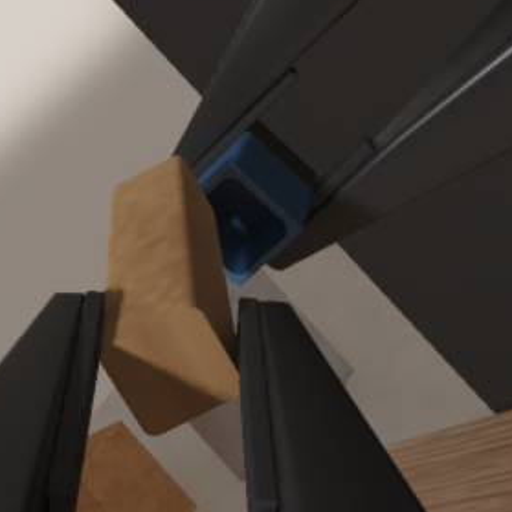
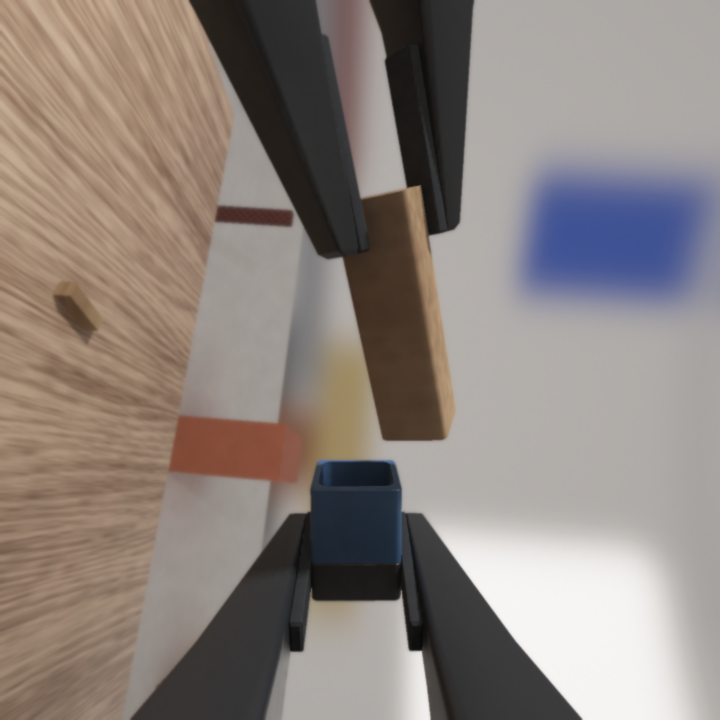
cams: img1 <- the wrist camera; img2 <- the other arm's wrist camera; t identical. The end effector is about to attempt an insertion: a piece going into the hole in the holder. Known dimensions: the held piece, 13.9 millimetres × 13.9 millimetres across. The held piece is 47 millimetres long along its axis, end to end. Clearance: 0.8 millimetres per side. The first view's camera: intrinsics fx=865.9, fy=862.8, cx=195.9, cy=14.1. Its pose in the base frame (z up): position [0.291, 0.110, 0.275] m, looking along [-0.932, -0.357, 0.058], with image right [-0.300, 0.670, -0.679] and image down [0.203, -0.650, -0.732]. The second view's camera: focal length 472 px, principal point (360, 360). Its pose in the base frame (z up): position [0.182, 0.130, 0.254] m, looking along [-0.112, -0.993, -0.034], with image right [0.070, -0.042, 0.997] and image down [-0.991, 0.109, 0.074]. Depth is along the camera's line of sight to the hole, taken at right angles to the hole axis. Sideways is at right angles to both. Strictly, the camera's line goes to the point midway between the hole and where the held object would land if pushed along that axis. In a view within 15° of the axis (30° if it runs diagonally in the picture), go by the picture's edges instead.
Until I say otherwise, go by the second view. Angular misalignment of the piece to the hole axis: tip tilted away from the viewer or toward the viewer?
Away
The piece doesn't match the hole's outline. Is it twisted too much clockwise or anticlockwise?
clockwise
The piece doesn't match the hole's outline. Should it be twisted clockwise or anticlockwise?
anticlockwise
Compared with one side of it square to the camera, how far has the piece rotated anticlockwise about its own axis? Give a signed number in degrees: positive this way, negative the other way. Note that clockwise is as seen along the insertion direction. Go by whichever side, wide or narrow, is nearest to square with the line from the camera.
-18
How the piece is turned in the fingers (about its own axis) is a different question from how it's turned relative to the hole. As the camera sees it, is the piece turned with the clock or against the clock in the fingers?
against
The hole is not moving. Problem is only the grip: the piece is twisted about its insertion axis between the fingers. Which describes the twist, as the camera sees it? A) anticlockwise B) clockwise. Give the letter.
A
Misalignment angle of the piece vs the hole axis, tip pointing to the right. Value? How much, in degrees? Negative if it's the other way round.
+11
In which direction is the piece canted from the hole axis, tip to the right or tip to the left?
Right
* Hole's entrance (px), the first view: (234, 226)
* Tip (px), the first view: (163, 202)
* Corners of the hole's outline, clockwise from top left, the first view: (177, 223), (230, 172), (292, 230), (237, 279)
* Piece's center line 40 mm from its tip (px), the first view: (170, 337)
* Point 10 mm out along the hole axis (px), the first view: (222, 254)
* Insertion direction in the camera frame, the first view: [0.25, -0.25, 0.93]
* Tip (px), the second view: (419, 423)
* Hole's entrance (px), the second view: (356, 472)
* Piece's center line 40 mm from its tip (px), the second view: (384, 235)
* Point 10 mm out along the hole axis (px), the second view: (356, 427)
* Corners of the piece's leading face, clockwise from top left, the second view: (397, 409), (456, 407), (446, 440), (380, 440)
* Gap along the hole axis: 11.0 mm
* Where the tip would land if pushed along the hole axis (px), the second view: (419, 472)
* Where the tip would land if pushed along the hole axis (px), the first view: (180, 176)
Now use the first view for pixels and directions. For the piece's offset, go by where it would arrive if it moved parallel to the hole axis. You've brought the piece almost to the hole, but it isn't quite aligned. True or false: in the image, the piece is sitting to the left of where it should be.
True
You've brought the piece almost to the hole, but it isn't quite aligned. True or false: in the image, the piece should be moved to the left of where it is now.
False
